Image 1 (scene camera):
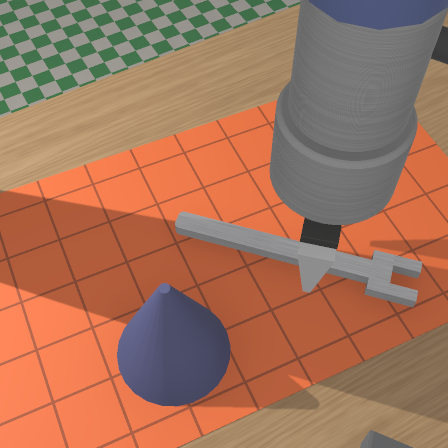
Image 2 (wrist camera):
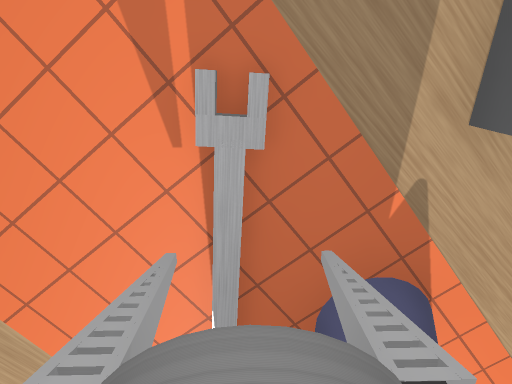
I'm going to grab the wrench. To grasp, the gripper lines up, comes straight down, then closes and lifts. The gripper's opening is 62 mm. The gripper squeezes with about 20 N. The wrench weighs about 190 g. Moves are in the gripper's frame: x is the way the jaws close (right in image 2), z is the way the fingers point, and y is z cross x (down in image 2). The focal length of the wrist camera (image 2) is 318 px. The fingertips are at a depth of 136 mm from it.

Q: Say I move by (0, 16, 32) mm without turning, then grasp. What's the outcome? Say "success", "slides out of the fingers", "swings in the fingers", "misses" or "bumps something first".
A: success

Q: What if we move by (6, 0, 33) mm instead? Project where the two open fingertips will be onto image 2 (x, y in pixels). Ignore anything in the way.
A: (201, 222) and (319, 221)

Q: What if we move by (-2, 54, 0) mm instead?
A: (182, 352) and (309, 349)

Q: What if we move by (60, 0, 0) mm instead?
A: (316, 255) and (457, 253)

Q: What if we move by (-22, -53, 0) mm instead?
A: (103, 132) and (272, 131)

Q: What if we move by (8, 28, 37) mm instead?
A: (209, 264) and (318, 262)

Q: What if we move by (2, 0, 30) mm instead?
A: (193, 225) and (312, 223)

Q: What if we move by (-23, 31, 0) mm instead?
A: (131, 316) and (266, 313)
